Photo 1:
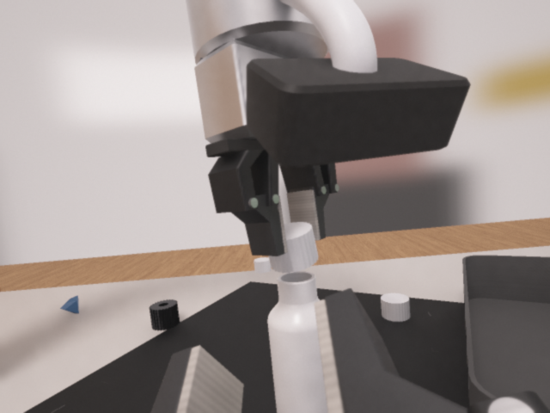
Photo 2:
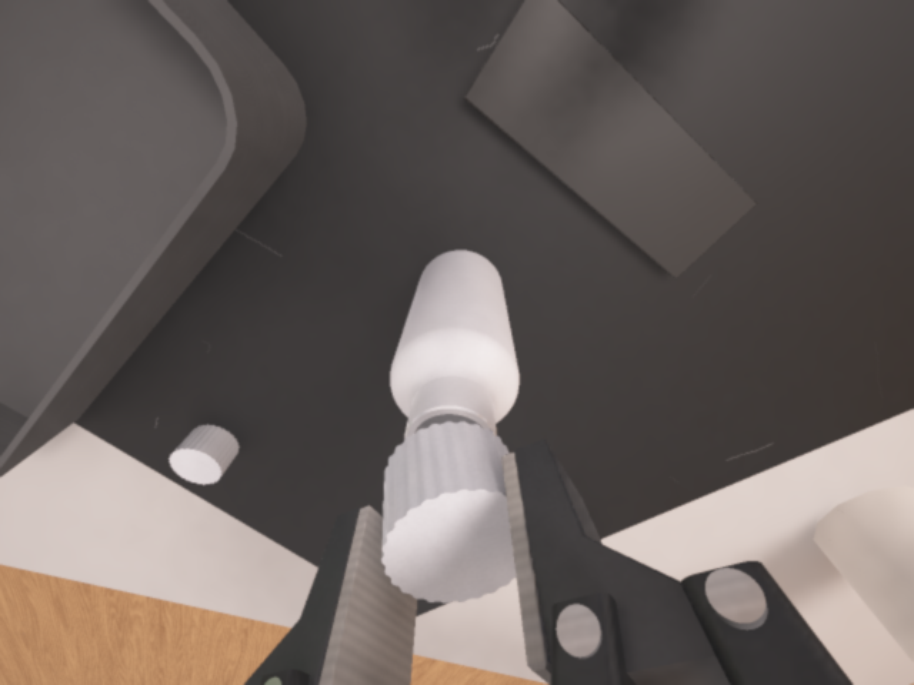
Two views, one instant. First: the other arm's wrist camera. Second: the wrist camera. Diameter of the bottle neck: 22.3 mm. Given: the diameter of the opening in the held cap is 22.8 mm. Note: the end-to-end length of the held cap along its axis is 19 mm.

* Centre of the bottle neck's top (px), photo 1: [296, 276]
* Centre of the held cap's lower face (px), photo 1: [294, 261]
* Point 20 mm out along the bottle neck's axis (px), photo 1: [293, 243]
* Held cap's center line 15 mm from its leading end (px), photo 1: [289, 237]
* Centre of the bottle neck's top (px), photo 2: [450, 443]
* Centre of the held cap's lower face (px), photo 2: [449, 474]
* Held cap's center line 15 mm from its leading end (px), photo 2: [459, 532]
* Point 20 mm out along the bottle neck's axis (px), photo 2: [445, 517]
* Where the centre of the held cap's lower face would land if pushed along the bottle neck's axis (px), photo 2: [451, 443]
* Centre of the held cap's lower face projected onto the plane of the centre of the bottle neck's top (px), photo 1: [296, 277]
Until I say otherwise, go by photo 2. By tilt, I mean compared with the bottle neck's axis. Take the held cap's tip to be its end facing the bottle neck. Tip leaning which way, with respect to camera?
Away from the camera.
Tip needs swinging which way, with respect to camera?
Toward the camera.
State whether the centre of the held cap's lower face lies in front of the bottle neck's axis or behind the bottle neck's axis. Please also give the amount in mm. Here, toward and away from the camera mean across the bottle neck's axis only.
In front, 0.1 mm
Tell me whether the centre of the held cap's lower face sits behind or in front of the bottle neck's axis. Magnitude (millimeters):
In front, 0.1 mm
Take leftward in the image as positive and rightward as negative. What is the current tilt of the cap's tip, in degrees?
10°
